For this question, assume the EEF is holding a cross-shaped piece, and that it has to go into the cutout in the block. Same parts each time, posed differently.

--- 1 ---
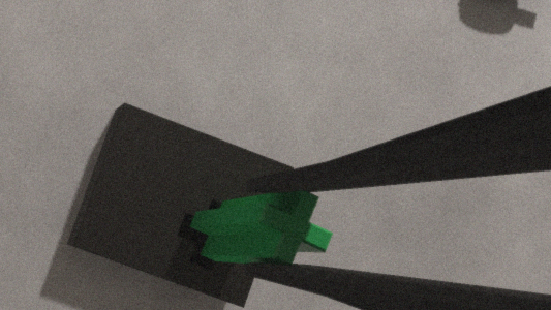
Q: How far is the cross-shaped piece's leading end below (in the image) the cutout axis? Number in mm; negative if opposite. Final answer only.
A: -1.5

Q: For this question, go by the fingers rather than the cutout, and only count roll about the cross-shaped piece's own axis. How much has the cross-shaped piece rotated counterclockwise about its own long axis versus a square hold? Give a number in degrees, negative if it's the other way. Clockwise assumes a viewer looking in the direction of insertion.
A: -23

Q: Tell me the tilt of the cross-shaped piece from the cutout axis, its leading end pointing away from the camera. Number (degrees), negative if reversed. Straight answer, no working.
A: -1
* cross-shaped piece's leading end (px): (218, 231)
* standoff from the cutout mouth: 0.6 mm

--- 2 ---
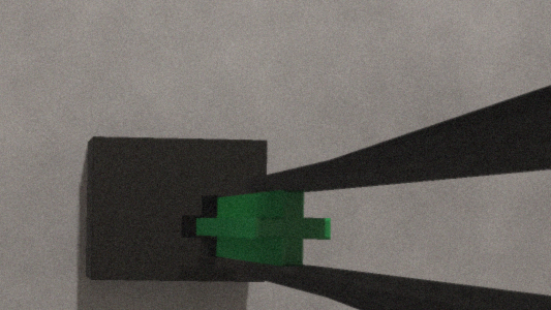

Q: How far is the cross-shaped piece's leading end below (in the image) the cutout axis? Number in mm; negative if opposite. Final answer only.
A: 0.0

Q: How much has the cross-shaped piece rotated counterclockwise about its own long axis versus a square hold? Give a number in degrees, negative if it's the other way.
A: 0

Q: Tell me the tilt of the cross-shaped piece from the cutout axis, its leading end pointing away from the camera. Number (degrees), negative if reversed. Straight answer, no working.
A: 0
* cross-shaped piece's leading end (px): (224, 227)
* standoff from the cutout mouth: 10.7 mm

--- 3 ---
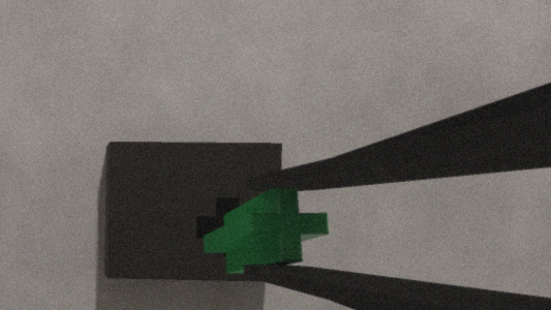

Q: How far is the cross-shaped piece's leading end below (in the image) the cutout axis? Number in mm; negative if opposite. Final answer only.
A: 5.5

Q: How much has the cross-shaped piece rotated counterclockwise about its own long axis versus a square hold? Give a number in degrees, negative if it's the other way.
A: 1

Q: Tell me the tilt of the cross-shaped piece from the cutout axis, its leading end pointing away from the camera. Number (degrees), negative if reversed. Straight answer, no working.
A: 1
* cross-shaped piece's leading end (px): (233, 244)
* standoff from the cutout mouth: 17.4 mm

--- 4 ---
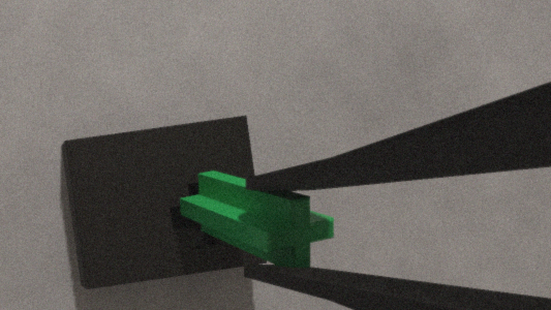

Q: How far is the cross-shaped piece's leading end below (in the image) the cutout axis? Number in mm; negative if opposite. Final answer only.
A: -4.4

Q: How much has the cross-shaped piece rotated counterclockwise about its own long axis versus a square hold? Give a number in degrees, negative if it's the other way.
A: 12

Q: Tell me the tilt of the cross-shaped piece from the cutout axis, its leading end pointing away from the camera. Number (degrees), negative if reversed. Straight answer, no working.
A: -11
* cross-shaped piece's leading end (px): (206, 200)
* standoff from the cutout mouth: 2.8 mm

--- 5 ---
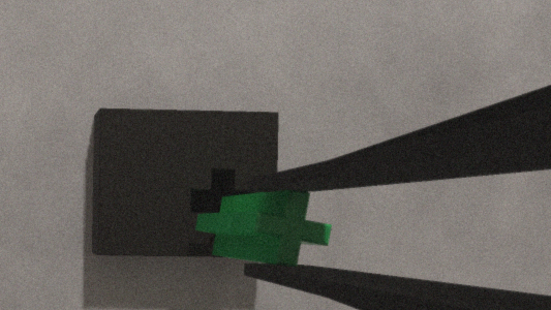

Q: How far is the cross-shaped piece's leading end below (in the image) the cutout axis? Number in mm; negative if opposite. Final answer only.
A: 8.7

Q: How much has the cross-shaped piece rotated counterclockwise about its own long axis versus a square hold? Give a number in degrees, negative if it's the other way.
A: -9

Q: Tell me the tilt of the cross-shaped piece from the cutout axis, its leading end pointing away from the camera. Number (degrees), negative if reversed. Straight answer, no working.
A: 0
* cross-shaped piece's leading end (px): (224, 227)
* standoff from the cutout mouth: 5.6 mm

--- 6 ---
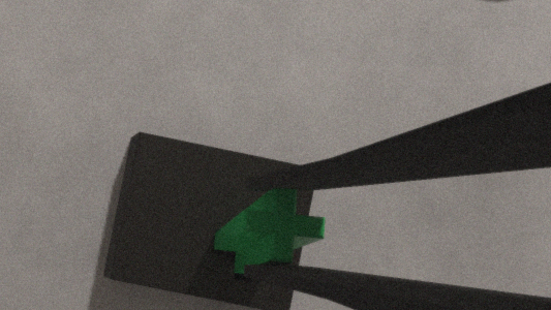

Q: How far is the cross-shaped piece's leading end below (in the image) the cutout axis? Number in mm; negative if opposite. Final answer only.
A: -1.1

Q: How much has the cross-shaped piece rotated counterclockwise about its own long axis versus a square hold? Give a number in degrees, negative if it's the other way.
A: -5

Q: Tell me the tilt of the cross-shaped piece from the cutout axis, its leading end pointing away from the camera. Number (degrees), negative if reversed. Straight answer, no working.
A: 12
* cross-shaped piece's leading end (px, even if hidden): (244, 244)
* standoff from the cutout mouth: 2.3 mm

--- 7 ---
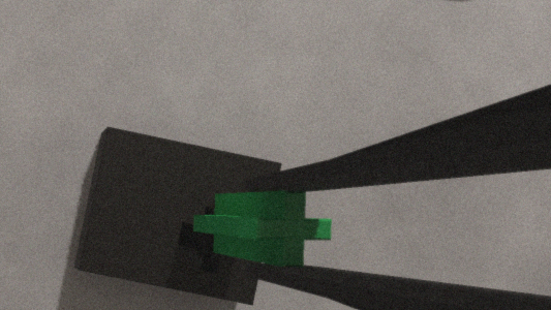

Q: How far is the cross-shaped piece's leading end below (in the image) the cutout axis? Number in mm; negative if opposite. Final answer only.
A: -5.7

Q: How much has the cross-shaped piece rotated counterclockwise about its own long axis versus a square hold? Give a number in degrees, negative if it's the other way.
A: 0

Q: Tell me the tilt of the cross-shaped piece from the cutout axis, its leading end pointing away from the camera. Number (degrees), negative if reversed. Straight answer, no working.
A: -2
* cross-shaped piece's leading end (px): (221, 223)
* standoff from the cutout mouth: 6.4 mm

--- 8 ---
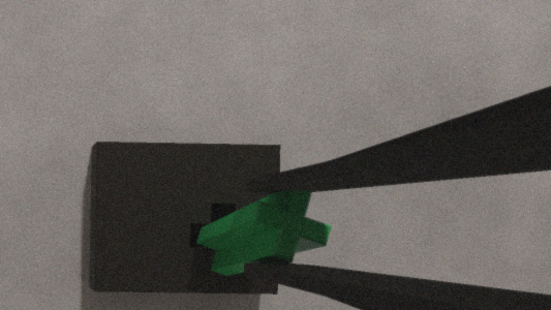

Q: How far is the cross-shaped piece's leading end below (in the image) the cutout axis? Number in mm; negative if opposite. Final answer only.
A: 3.0

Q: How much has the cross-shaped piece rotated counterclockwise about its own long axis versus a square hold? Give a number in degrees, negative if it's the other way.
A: -19
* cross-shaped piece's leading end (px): (226, 245)
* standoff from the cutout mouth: 1.6 mm
